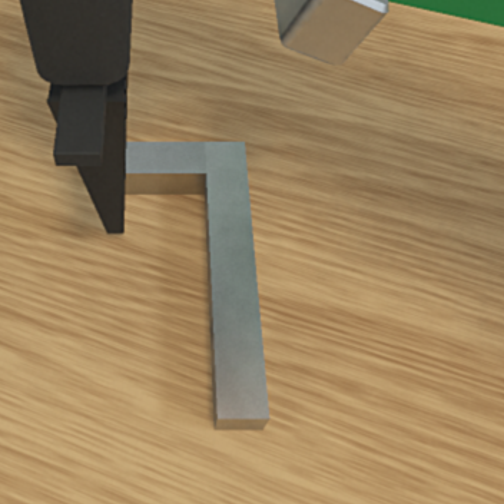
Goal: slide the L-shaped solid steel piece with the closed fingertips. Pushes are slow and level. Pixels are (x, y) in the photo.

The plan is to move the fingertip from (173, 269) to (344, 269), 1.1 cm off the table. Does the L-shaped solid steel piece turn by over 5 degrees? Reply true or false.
true
